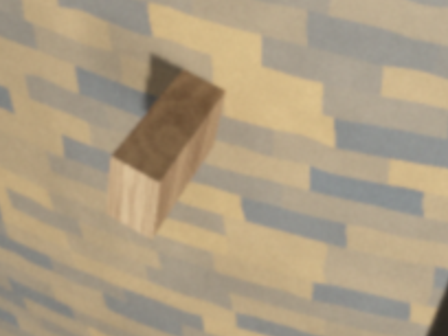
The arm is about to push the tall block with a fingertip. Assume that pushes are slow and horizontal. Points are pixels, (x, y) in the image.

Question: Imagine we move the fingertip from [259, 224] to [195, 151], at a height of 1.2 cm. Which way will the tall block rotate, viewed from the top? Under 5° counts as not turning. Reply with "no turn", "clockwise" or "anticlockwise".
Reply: clockwise
